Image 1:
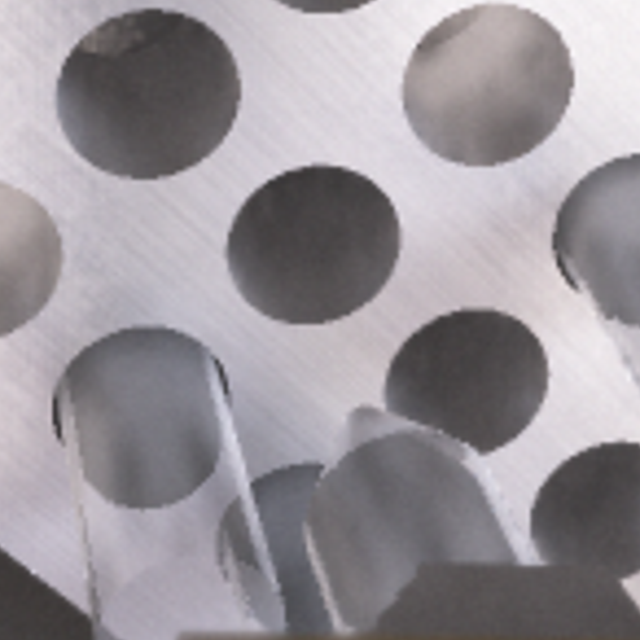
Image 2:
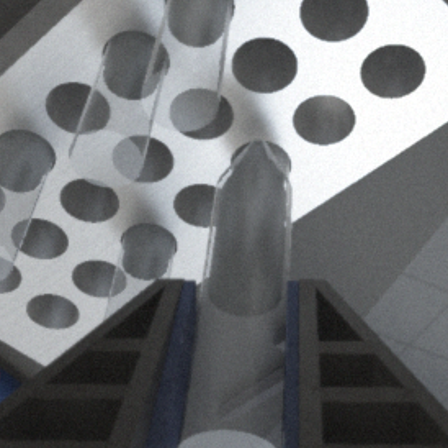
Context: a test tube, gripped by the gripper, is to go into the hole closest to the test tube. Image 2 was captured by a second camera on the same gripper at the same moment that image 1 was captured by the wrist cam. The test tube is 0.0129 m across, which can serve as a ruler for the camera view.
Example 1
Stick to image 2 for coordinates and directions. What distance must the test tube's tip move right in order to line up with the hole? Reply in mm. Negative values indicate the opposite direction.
0.2

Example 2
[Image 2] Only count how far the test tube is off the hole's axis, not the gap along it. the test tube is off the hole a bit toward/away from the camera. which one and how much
toward, 1.4 mm

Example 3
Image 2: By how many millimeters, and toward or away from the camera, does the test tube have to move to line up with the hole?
1.4 mm away from the camera.

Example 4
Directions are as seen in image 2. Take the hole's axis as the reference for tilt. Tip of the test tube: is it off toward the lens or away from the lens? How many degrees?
Toward the lens, 2°

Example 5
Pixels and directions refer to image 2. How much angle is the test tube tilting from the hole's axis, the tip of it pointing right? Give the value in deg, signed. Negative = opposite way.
1

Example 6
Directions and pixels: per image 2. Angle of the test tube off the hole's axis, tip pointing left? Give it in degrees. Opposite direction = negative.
-1
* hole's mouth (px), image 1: (314, 245)
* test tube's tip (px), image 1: (363, 426)
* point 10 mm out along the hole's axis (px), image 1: (336, 303)
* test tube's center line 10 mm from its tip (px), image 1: (396, 504)
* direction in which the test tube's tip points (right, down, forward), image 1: [-0.30, -0.35, 0.89]
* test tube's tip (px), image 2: (258, 146)
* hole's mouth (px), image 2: (264, 65)
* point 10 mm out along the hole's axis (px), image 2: (263, 93)
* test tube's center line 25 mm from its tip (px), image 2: (248, 252)
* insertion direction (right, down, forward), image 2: [0.01, -0.58, 0.81]
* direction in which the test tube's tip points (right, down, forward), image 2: [0.03, -0.61, 0.79]
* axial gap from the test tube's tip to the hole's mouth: 28.3 mm
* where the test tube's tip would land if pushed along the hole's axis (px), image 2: (264, 60)
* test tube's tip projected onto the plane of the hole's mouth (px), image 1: (297, 248)
